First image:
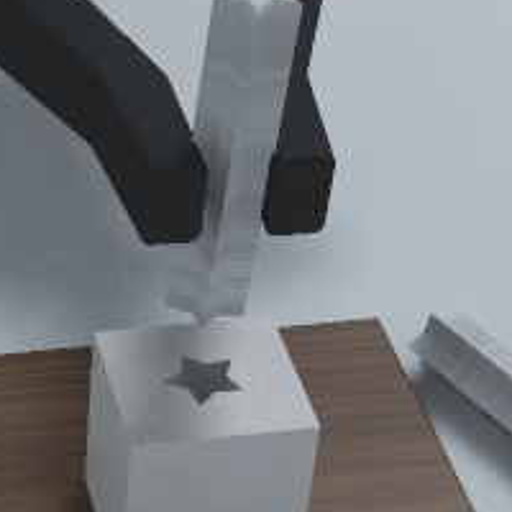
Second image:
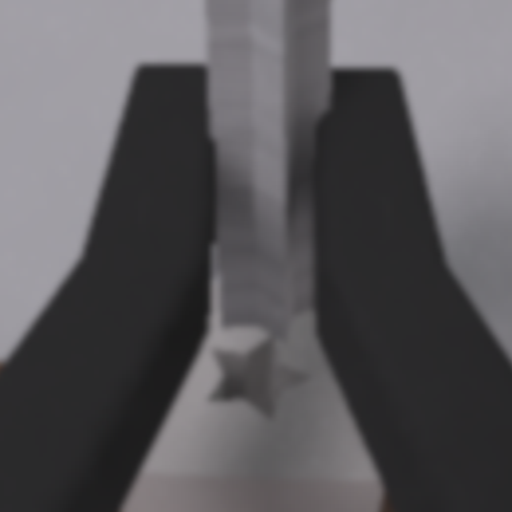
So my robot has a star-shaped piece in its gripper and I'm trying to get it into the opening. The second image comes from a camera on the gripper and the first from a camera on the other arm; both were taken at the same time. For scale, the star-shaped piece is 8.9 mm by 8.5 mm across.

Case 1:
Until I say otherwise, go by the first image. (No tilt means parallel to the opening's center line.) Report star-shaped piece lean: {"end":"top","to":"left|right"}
{"end":"top","to":"right"}
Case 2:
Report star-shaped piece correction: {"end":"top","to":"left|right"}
{"end":"top","to":"left"}
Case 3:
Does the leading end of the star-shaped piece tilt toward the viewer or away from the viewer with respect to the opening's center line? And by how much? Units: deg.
Away, 1.2 degrees
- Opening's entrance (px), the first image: [203, 378]
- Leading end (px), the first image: [204, 306]
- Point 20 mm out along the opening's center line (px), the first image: [218, 237]
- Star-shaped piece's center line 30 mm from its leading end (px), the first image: [244, 79]
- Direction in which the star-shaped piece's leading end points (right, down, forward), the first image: [-0.03, 0.71, 0.71]
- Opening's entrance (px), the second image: [254, 376]
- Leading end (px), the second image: [267, 306]
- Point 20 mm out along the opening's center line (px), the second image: [262, 233]
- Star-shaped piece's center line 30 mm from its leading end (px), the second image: [263, 31]
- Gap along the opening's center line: 10.6 mm
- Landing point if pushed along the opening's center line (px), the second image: [263, 377]
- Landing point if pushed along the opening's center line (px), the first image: [197, 378]
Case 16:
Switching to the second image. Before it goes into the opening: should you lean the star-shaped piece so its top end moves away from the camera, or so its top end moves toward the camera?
toward
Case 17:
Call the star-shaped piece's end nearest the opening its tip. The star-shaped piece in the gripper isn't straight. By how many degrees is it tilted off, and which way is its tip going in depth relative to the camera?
2.0°, tip toward the camera
